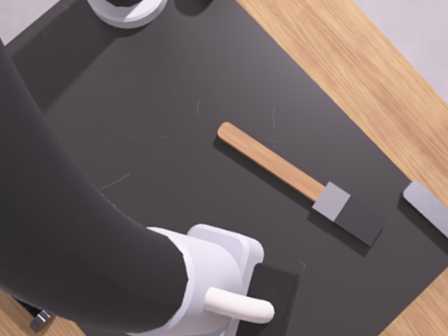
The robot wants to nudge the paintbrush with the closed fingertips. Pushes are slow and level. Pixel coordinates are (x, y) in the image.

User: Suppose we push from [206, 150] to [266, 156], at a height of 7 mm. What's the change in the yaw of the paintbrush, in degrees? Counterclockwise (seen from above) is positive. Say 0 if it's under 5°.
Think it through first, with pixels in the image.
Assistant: In the image, it goes mostly right.
The center of mass is at [309, 187].
The push's line passes above the center of mass.
Pushing right, above the center of mass, turns it clockwise.
Answer: -11
